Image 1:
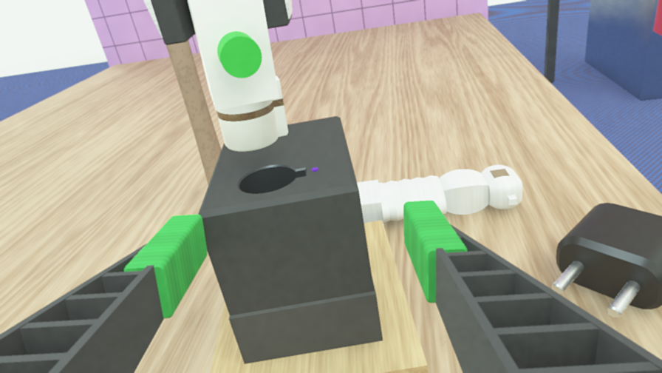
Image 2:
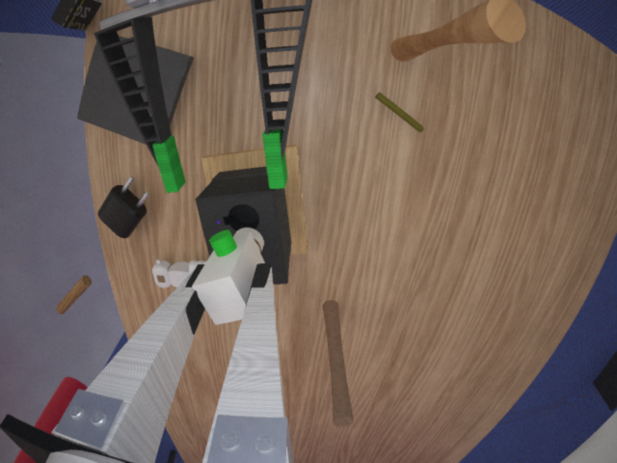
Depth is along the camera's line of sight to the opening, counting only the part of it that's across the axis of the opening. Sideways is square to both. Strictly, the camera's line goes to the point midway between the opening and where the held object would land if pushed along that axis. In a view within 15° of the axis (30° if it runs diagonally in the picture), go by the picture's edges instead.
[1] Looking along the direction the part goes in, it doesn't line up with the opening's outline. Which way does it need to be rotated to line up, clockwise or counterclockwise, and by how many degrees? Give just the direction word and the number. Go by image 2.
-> clockwise 14

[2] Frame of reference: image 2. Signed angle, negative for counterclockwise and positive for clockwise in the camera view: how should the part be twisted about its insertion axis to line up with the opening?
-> 14°

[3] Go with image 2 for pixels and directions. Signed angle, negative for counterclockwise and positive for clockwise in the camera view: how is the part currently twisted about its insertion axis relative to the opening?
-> -14°

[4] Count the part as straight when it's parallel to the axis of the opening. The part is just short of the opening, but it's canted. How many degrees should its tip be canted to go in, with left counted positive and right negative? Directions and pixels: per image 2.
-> +3°

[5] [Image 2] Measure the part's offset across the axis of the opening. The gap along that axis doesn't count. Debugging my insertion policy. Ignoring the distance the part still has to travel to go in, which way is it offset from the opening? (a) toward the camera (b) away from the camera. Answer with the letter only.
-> b

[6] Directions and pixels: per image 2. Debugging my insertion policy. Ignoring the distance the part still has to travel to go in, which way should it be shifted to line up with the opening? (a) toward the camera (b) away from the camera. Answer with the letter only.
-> a

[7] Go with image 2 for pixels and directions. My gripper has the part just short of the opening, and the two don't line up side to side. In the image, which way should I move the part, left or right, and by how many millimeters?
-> Left, 7.6 mm

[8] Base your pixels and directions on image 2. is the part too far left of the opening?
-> no

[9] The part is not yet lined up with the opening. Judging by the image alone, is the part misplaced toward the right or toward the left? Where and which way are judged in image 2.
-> Toward the right
